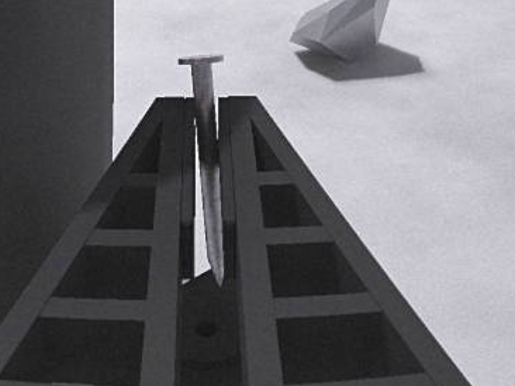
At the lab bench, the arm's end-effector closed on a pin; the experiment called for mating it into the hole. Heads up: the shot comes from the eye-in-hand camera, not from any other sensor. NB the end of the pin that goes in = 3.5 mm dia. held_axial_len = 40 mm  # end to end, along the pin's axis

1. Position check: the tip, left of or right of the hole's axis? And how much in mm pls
2.6 mm right
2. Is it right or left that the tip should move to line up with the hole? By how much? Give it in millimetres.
2.6 mm left
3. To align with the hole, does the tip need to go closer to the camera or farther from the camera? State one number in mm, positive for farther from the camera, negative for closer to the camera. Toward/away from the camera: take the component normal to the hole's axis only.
3.7
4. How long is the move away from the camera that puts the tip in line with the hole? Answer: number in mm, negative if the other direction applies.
3.7
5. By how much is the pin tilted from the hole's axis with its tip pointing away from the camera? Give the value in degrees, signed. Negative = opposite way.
-21
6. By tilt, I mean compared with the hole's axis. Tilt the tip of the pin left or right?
Left
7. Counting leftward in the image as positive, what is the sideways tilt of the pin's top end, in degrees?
4°
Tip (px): [219, 285]
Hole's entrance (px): [206, 327]
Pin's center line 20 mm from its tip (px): [210, 175]
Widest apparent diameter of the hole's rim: 22 px
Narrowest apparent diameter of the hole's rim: 15 px
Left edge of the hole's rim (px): [195, 327]
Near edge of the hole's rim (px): [206, 335]
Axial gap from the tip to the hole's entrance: 14.3 mm
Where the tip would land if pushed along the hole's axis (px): [220, 341]
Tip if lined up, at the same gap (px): [204, 271]
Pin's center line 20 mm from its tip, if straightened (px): [218, 193]
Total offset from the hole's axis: 4.5 mm
